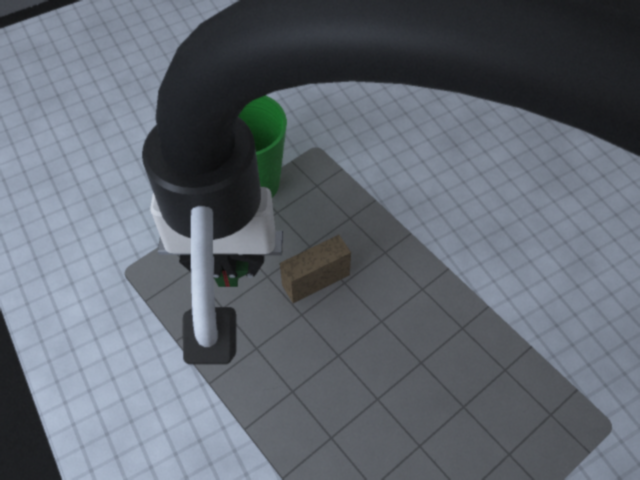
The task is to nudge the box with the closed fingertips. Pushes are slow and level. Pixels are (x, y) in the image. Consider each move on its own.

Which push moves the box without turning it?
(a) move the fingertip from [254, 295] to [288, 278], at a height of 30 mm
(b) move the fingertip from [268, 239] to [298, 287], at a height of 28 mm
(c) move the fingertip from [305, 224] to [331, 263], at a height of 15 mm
(a)

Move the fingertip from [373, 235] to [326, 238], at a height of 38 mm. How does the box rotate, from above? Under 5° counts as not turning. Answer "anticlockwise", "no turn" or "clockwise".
anticlockwise

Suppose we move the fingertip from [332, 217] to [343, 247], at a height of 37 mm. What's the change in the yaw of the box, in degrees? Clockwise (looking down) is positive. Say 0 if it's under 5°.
28

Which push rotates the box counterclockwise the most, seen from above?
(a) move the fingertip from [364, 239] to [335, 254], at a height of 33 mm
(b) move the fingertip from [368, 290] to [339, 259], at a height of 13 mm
(b)
